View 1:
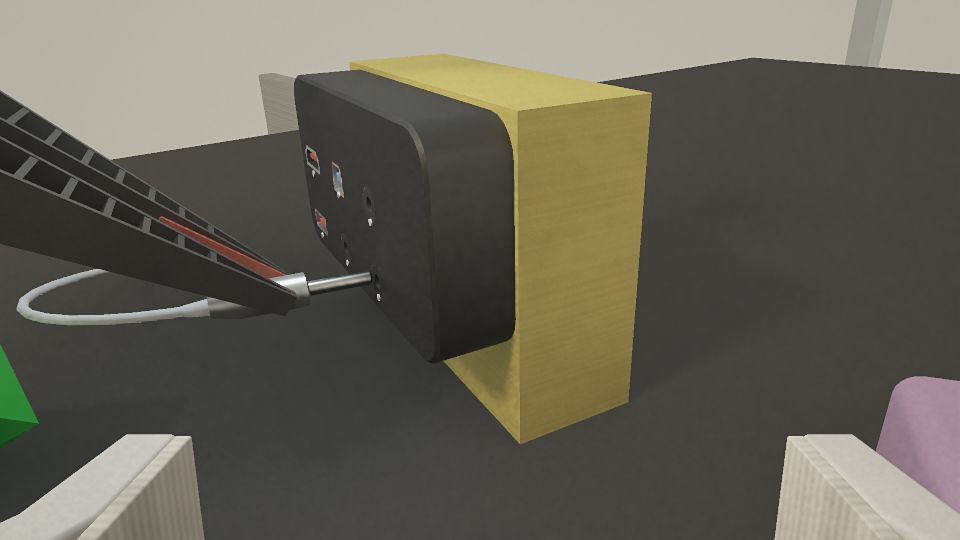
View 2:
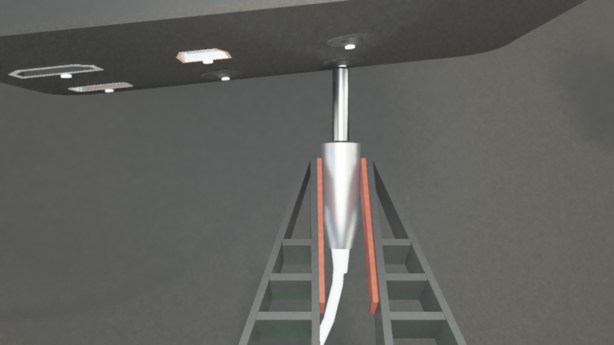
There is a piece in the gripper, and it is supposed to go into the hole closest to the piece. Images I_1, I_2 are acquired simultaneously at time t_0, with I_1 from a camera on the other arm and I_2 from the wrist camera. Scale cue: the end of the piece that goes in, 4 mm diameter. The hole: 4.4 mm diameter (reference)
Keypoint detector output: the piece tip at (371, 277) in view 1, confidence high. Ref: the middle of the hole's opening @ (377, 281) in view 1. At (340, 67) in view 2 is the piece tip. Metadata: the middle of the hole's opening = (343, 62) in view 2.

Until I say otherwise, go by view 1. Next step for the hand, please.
Tilt the piece's tail end 2.7 degrees down in the image and 5.2 degrees closer to the camera, pivoting on its leading end. Move the piece 1.6 mm down in the image. Then push it straight in.
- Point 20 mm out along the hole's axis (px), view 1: (307, 298)
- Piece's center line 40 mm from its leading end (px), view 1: (220, 305)
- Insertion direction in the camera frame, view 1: [0.88, -0.22, 0.43]
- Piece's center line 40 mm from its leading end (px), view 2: (340, 235)
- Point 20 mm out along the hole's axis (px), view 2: (351, 145)
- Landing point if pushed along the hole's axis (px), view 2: (340, 61)
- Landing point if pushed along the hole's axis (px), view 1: (376, 275)

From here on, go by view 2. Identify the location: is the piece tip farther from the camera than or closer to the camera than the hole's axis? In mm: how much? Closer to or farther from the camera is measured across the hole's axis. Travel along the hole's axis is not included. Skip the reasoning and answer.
Closer, 1.4 mm

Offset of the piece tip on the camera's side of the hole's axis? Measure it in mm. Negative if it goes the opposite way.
1.4
